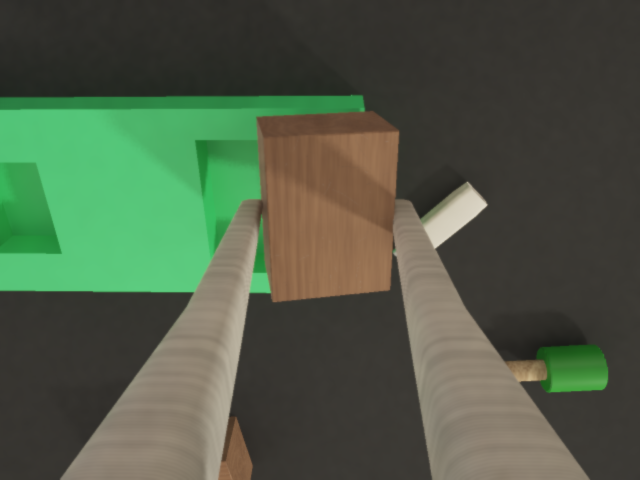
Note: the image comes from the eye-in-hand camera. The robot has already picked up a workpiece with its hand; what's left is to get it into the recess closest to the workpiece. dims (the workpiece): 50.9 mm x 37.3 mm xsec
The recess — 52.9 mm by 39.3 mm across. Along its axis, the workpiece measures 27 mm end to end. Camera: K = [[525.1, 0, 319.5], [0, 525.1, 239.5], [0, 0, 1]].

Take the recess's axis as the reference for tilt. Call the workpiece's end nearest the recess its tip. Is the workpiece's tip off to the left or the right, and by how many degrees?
The left, 11°
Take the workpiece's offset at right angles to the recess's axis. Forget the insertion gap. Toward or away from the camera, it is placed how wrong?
Too much toward the camera
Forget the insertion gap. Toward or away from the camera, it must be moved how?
Away from the camera
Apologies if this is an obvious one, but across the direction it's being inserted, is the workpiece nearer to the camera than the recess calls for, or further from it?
nearer
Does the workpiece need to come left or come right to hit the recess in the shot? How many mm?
Left, 18 mm
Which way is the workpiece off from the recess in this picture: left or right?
right
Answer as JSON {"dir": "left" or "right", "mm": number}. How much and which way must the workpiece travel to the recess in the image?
{"dir": "left", "mm": 18}
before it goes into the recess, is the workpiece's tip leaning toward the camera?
no
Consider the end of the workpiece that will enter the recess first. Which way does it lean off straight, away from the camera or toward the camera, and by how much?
Away from the camera, 6°
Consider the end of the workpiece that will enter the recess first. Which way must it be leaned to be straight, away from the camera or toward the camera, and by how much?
Toward the camera, 6°
